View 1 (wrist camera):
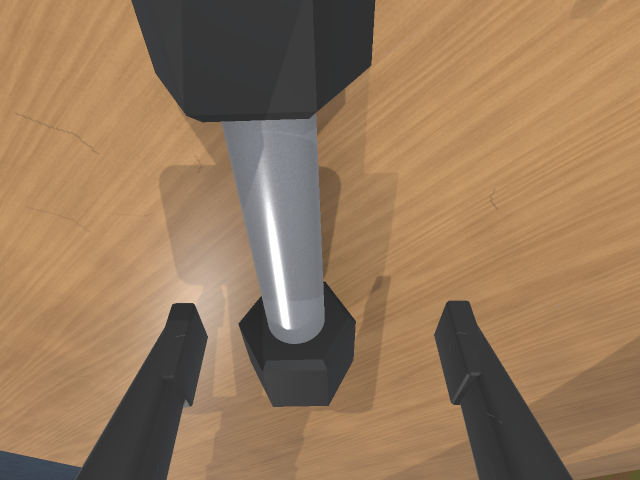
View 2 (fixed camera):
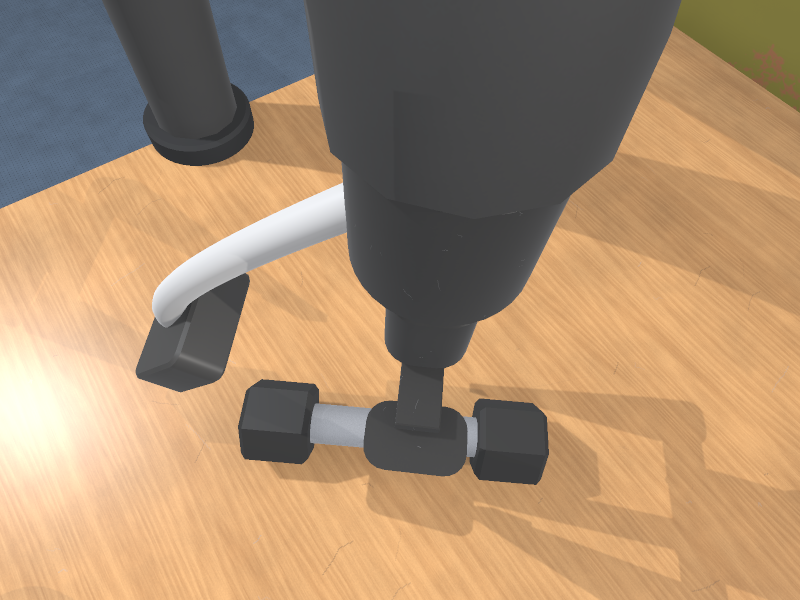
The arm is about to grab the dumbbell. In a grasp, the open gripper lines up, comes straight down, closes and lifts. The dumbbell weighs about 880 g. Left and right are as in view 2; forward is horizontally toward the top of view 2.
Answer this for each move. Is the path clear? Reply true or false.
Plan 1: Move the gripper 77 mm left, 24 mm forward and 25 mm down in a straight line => false
